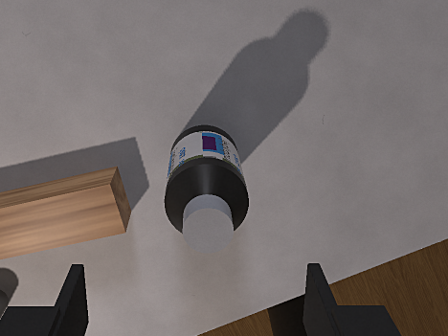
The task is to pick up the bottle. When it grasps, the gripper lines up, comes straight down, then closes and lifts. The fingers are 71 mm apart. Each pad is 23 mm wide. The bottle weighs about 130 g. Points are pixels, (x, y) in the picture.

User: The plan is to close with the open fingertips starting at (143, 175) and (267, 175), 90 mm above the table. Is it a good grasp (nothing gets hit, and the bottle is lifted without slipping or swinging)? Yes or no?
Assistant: No
